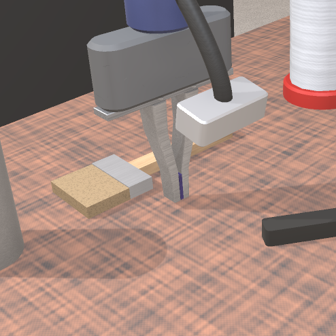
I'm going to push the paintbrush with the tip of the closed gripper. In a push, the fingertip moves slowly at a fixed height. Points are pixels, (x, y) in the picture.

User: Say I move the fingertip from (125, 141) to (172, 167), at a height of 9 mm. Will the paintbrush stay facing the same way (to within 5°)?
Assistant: No.
